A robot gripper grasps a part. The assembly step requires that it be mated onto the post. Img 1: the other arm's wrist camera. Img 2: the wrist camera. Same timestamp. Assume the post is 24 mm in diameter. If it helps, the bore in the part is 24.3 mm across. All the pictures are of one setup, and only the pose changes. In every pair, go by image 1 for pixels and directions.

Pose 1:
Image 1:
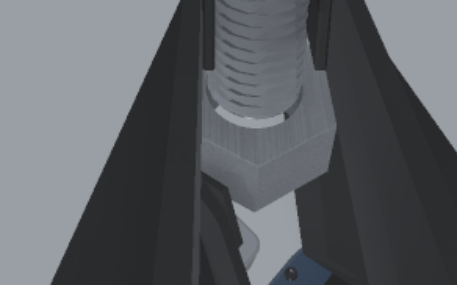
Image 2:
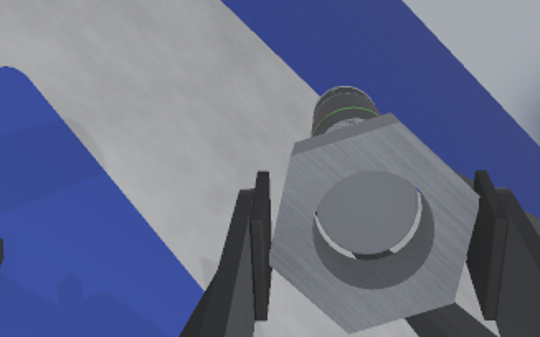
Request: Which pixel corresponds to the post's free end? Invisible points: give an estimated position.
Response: (254, 81)
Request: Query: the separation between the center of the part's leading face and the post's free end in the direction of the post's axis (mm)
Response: 1.9

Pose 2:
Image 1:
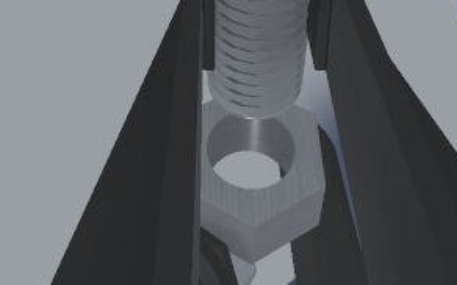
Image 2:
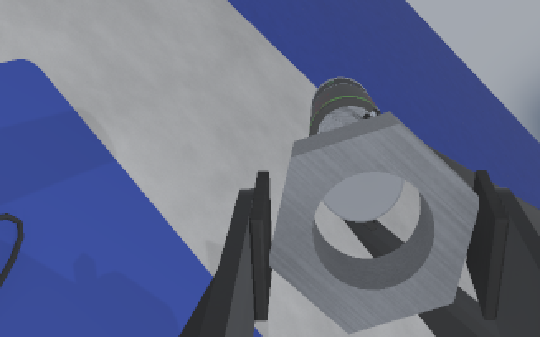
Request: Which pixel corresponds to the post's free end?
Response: (254, 81)
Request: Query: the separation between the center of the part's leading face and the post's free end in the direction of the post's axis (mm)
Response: 28.7

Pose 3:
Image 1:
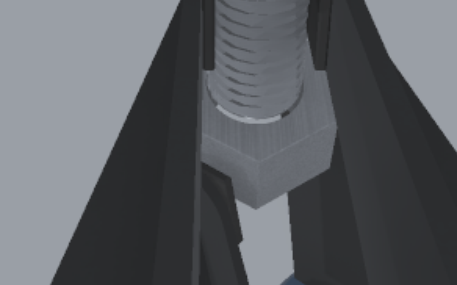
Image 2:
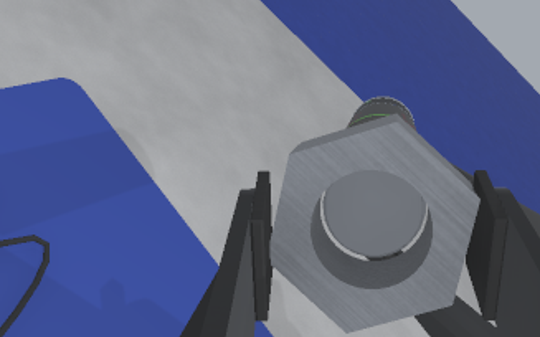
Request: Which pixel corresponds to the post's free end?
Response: (254, 81)
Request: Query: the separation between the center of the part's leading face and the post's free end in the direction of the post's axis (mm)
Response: 0.2

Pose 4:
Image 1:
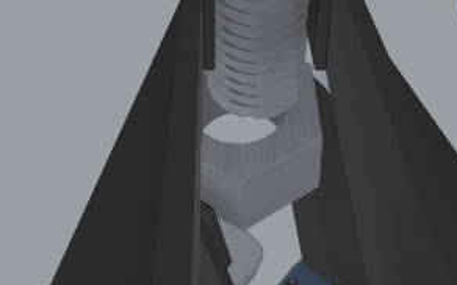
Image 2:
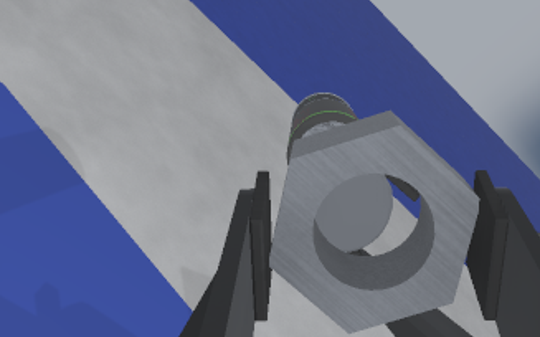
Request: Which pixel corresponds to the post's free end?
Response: (254, 81)
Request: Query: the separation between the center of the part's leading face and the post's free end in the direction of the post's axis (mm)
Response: 2.9

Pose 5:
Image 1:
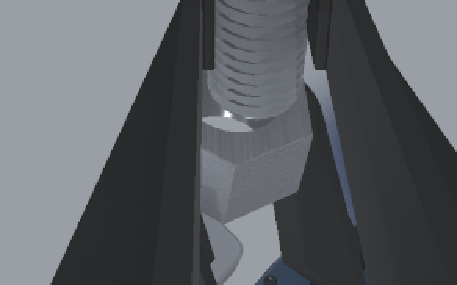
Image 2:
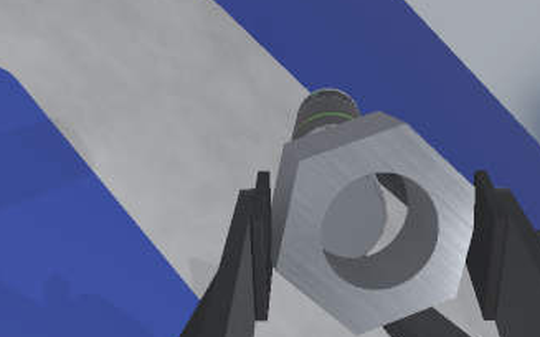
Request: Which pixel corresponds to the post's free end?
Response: (254, 81)
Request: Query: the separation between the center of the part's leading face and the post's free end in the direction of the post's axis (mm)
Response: 4.1

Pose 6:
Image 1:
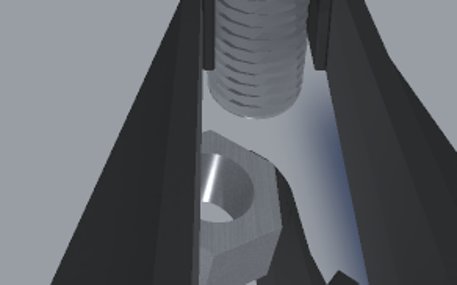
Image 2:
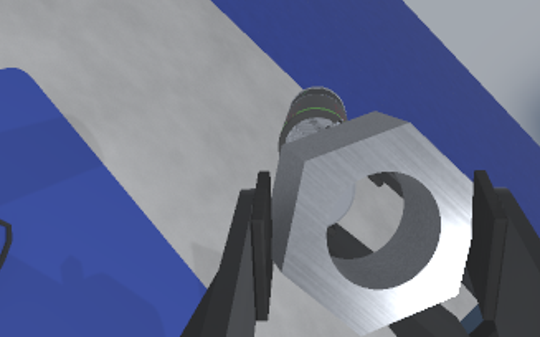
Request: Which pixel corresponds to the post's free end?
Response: (254, 81)
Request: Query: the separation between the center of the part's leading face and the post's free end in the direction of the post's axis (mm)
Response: 43.4
